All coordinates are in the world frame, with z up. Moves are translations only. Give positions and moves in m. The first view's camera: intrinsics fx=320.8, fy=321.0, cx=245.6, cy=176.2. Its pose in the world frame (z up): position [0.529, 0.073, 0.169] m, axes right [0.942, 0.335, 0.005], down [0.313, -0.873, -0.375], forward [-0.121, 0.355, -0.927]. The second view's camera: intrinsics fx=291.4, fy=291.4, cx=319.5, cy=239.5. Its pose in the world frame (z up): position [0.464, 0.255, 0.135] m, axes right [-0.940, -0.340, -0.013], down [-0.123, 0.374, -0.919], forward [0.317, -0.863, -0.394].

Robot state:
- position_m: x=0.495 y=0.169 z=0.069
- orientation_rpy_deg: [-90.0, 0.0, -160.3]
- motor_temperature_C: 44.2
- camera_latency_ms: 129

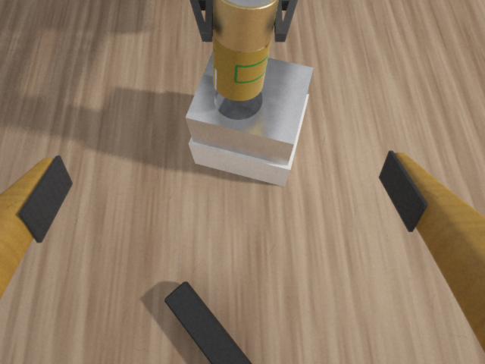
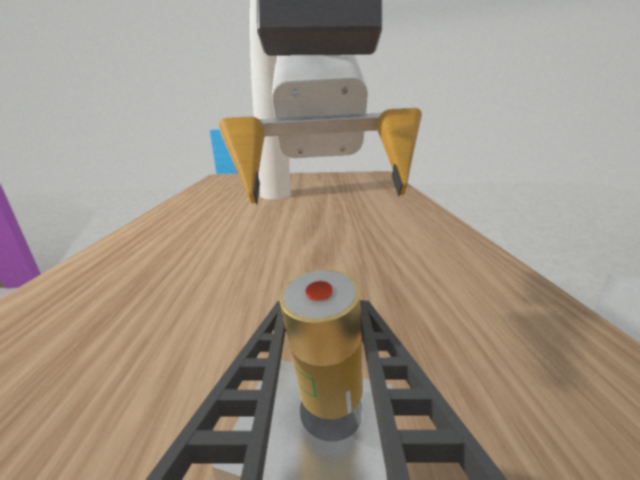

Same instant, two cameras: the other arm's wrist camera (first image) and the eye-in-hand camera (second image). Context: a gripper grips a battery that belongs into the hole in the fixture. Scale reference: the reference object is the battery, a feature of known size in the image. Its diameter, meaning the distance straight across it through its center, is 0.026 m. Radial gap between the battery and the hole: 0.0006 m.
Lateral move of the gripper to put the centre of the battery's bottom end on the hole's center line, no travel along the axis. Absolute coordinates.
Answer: x=0.495 y=0.169 z=0.069
